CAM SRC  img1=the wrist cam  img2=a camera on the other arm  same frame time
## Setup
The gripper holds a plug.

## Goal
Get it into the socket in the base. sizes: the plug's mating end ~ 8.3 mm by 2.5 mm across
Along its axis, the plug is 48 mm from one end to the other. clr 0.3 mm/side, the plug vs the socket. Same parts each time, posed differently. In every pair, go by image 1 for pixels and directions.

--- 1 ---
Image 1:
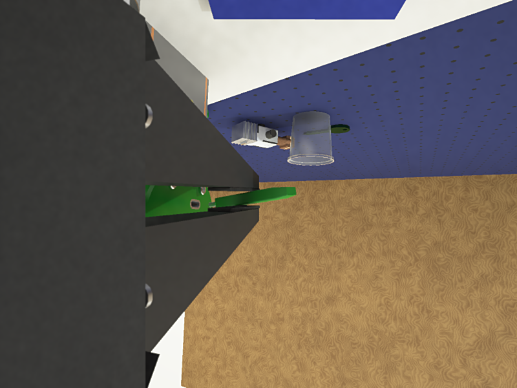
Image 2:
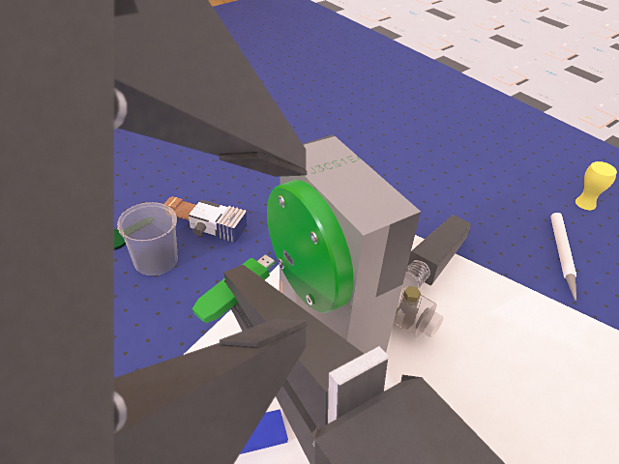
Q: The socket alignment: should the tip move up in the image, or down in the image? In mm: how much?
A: Up, 0.1 mm

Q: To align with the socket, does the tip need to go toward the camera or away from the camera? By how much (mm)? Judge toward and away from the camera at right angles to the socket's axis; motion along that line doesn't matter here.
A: Toward, 4.3 mm

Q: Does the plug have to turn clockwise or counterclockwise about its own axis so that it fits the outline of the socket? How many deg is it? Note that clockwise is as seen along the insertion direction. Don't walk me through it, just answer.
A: Clockwise, 5.6 degrees

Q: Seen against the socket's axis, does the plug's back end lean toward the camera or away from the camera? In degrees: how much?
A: Toward, 13.7 degrees

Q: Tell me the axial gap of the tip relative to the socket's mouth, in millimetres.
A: 8.6 mm

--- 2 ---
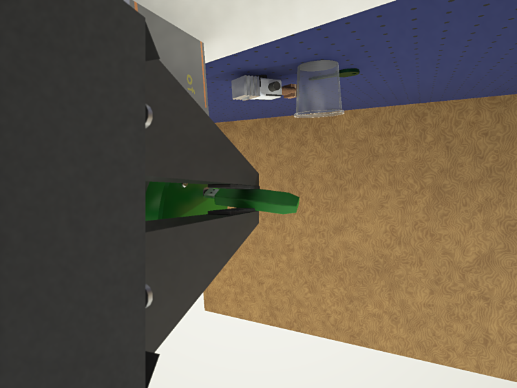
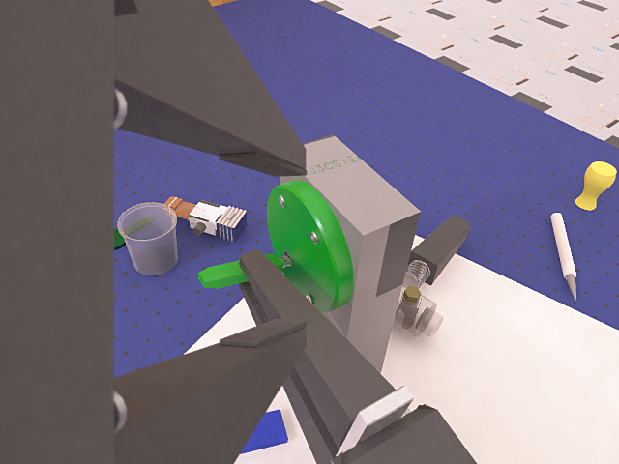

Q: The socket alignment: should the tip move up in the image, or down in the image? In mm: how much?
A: Up, 0.4 mm

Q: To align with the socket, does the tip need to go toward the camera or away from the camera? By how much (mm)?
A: Away, 1.8 mm

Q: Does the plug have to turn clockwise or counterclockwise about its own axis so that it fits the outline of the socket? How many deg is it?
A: Clockwise, 17.2 degrees

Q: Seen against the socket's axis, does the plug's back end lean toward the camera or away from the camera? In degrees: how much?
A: Away, 5.7 degrees

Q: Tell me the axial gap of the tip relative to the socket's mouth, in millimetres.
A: 0.4 mm

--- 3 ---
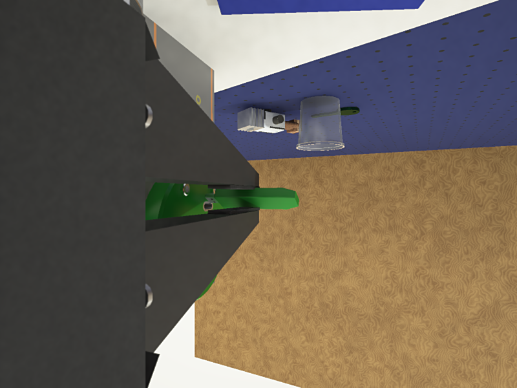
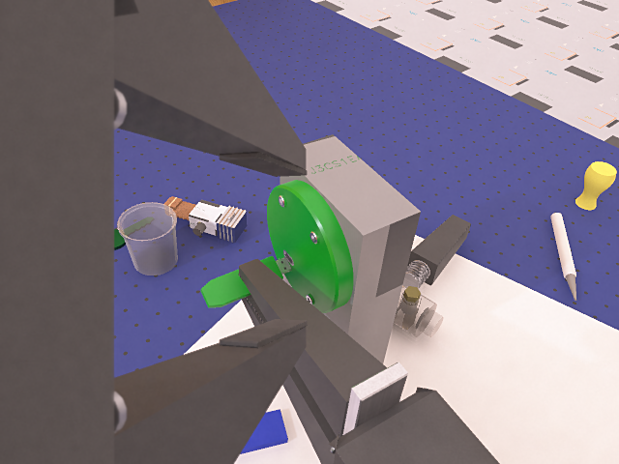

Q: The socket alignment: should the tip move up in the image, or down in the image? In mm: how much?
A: Down, 4.2 mm

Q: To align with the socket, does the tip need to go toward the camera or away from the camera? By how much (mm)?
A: Away, 0.5 mm

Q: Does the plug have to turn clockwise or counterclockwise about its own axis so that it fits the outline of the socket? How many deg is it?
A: Counterclockwise, 27.1 degrees

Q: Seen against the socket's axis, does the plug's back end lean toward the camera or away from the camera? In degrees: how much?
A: 0.0 degrees

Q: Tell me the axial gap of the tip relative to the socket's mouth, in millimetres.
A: 0.2 mm

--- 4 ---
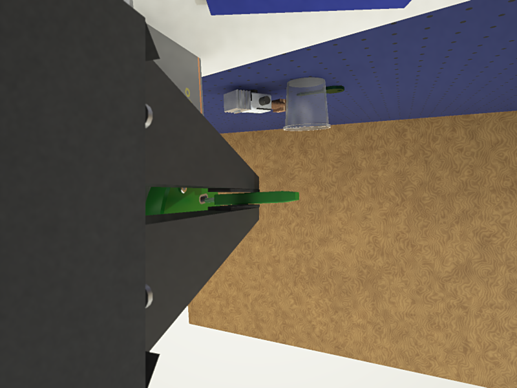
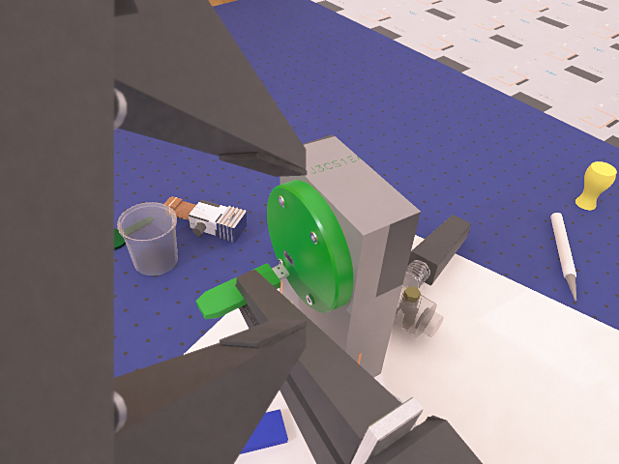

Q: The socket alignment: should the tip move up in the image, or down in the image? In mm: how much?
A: Up, 0.9 mm

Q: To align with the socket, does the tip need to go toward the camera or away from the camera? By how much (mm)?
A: Away, 6.5 mm

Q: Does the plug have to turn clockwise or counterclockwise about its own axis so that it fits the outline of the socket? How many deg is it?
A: Counterclockwise, 6.5 degrees

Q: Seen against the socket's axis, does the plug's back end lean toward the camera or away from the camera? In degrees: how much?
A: Toward, 1.7 degrees

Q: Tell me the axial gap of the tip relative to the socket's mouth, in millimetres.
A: 5.5 mm

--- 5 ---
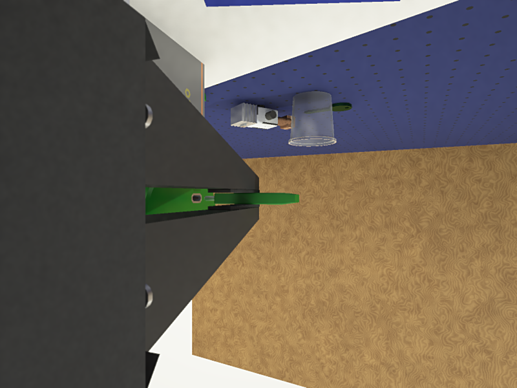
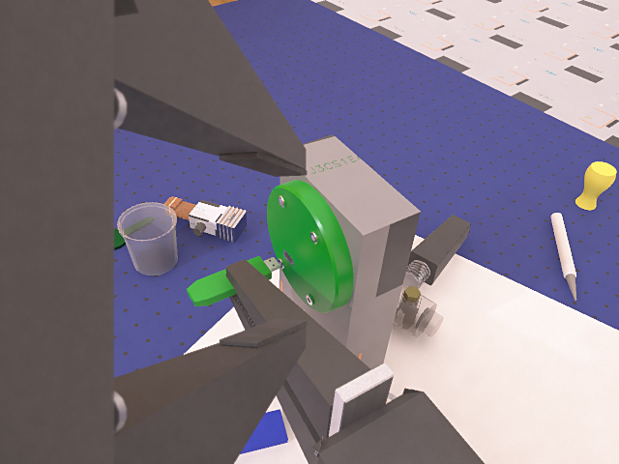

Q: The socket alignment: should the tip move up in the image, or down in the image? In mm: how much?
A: 0.0 mm

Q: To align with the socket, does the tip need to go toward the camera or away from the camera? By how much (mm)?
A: 0.0 mm

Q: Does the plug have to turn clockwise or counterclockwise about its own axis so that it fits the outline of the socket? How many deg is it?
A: 0.0 degrees

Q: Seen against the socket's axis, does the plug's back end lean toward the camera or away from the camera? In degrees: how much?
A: 0.0 degrees

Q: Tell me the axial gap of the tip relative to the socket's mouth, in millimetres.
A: 6.9 mm
